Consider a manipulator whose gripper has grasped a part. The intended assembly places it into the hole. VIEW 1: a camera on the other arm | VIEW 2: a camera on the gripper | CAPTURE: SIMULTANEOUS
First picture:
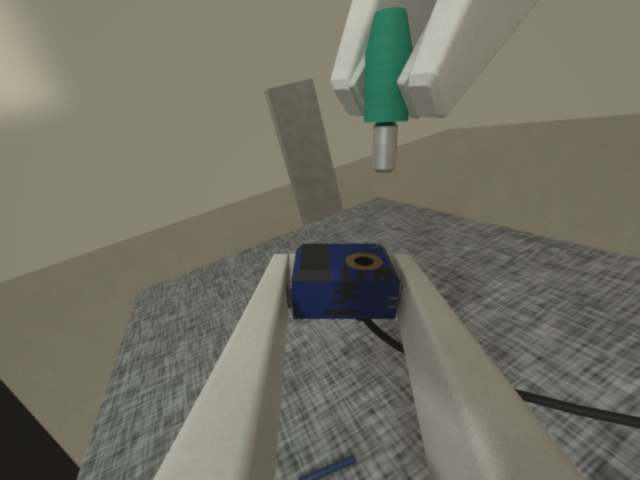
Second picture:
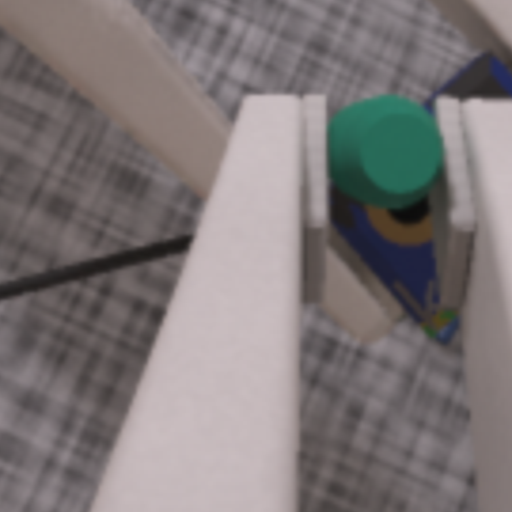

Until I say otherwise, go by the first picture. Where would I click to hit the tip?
(383, 171)
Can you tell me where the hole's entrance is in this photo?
(363, 261)
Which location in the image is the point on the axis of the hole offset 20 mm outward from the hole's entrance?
(368, 198)
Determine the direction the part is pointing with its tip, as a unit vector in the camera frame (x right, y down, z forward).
[0.04, 0.93, 0.37]
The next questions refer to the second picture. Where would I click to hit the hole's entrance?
(408, 201)
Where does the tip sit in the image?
(358, 149)
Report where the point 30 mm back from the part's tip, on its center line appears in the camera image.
(397, 152)
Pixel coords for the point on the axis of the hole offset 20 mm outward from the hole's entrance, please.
(425, 210)
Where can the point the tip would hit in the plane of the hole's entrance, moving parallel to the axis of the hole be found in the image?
(347, 148)
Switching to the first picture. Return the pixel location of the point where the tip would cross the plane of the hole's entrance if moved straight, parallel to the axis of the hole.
(374, 279)
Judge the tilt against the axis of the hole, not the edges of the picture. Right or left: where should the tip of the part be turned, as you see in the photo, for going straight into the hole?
left
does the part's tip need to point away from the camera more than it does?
yes
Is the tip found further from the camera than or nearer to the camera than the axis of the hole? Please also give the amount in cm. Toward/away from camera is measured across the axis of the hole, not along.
Nearer, 1.02 cm
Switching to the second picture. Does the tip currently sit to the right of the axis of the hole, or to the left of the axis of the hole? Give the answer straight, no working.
Left
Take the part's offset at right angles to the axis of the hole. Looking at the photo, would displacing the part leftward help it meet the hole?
No
